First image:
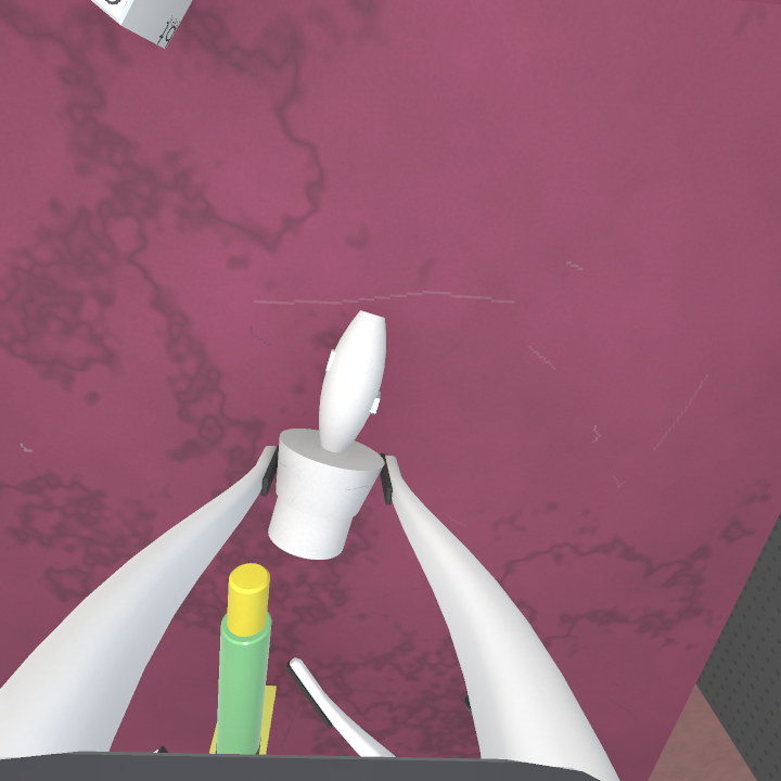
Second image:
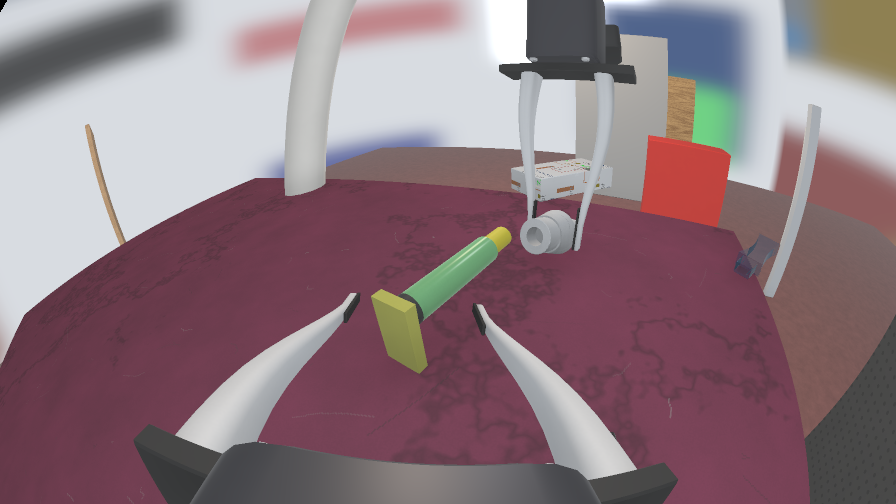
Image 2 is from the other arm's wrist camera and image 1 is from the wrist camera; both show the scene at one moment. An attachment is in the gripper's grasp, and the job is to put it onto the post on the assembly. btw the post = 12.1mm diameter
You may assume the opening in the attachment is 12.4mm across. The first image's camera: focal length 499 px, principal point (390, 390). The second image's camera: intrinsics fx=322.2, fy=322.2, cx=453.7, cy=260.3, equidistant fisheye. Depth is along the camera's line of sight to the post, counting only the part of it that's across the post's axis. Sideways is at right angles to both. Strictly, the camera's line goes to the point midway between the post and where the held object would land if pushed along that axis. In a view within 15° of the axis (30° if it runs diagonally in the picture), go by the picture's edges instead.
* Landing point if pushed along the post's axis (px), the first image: (301, 572)
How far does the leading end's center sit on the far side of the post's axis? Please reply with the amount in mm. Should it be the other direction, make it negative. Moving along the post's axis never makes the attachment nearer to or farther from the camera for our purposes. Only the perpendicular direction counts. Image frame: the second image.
-8.0
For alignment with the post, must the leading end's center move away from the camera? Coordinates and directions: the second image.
Yes
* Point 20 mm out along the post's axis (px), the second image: (517, 223)
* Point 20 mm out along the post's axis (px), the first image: (253, 524)
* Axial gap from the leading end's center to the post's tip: 13.5 mm
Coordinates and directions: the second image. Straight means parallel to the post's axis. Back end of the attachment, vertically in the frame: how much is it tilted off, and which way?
16°, down
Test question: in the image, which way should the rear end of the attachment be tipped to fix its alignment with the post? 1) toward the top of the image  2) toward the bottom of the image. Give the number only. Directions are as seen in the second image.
1
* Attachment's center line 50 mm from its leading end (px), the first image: (352, 381)
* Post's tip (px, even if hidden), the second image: (503, 235)
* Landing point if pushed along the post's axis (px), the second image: (525, 245)
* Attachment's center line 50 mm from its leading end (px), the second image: (568, 229)
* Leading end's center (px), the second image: (534, 236)
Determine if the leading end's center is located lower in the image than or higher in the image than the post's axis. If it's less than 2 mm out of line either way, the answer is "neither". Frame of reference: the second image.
Lower
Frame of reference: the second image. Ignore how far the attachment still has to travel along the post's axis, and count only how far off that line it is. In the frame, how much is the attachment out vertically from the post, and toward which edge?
13.4 mm, toward the bottom edge
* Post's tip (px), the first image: (249, 575)
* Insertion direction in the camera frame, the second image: [-0.60, 0.44, -0.67]
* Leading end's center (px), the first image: (306, 538)
